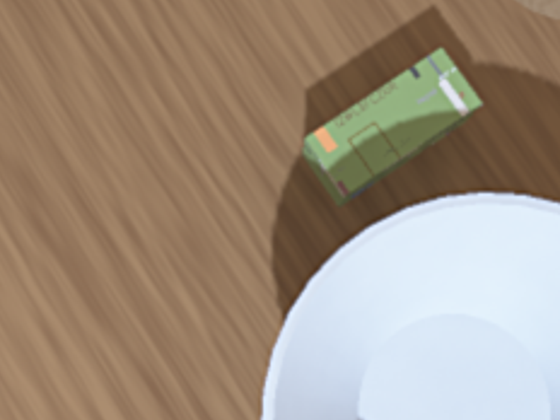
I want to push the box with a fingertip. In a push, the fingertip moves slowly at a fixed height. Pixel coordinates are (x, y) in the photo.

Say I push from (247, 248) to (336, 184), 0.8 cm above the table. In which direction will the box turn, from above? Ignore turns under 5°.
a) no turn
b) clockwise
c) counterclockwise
a
